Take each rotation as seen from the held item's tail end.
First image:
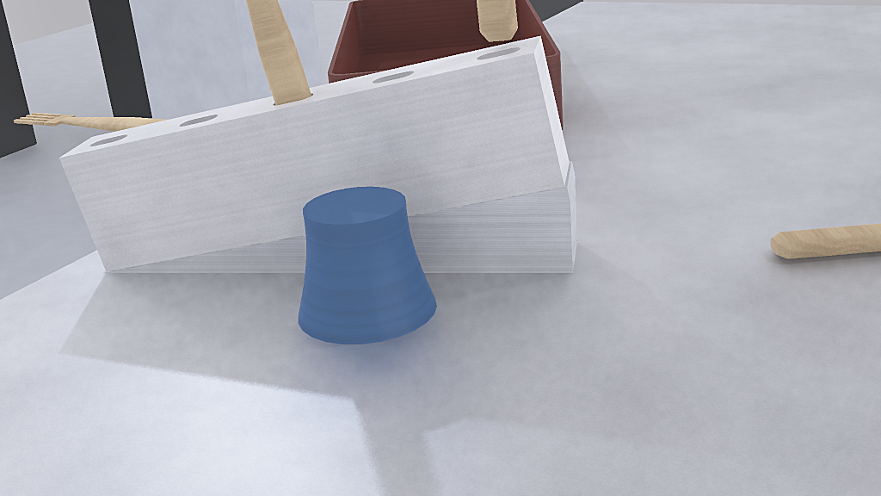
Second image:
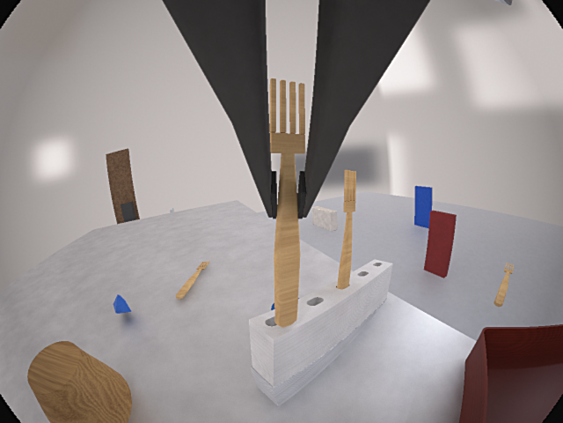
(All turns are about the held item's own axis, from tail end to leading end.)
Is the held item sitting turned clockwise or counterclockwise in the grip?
counterclockwise
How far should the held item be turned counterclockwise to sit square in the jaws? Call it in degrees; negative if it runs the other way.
-25
